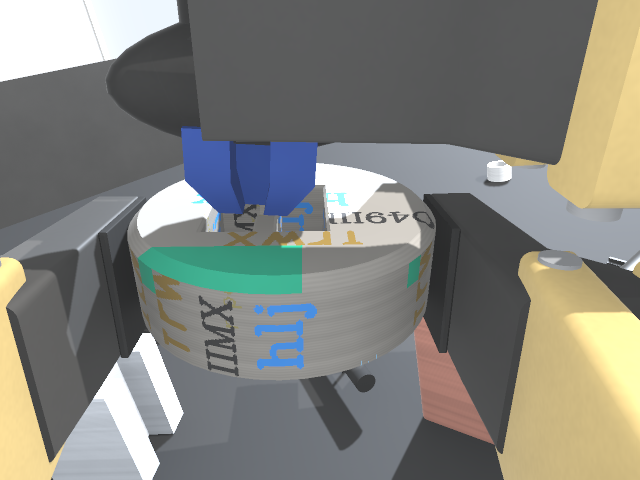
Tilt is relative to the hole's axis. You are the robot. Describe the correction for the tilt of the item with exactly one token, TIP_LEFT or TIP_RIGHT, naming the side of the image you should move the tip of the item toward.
TIP_RIGHT

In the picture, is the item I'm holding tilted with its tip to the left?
Yes

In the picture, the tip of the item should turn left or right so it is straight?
right

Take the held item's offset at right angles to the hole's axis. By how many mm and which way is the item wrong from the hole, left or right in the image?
2 mm left

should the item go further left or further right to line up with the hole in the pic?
further right

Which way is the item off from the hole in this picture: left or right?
left

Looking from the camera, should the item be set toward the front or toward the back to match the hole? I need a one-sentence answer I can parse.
It should be set toward the back.

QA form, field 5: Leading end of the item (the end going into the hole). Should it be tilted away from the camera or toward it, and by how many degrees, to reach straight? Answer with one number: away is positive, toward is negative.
-3°

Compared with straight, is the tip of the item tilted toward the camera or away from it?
The tip is tilted 3° away from the camera.

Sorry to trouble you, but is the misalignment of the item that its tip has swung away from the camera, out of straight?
Yes
